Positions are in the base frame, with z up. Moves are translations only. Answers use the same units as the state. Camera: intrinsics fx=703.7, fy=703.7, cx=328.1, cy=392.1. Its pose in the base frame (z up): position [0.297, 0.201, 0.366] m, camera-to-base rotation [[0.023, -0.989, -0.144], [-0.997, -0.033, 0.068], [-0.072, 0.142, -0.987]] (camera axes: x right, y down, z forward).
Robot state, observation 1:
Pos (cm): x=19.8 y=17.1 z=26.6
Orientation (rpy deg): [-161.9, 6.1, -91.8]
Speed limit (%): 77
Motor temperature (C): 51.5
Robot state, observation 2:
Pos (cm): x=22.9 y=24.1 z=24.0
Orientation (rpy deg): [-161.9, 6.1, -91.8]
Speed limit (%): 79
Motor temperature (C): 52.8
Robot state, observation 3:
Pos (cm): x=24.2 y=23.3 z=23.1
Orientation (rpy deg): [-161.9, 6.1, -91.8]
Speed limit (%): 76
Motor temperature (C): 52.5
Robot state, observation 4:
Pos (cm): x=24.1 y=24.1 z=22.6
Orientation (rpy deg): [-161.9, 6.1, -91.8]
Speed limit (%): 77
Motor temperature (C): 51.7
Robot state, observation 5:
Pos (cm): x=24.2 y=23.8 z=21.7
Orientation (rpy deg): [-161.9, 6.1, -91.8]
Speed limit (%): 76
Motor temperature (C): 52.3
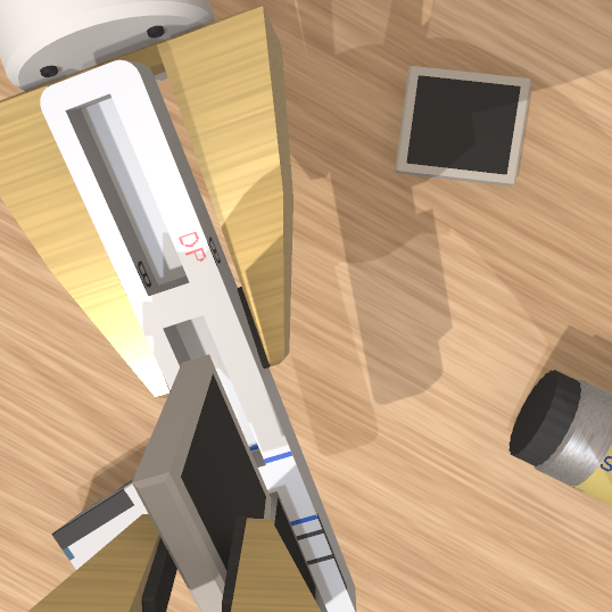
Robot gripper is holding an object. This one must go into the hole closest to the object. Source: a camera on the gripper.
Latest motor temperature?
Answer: 52.3 C

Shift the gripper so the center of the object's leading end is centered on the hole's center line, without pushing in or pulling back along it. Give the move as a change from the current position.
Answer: x=-0.2 y=0.8 z=0.0

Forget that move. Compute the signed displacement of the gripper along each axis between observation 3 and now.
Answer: x=0.0 y=0.5 z=-1.4

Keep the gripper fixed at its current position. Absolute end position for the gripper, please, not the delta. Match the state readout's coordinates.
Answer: x=24.2 y=23.8 z=21.7
